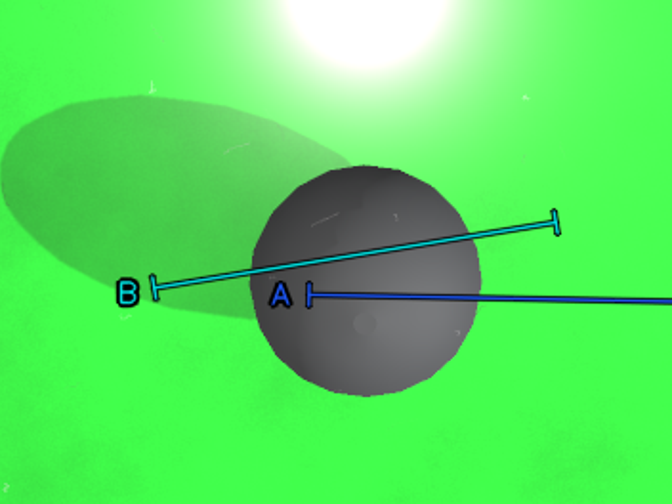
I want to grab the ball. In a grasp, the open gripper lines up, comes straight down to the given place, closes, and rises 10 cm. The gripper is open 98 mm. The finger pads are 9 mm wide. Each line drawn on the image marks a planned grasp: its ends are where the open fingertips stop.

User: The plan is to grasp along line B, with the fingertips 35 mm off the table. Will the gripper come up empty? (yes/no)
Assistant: no
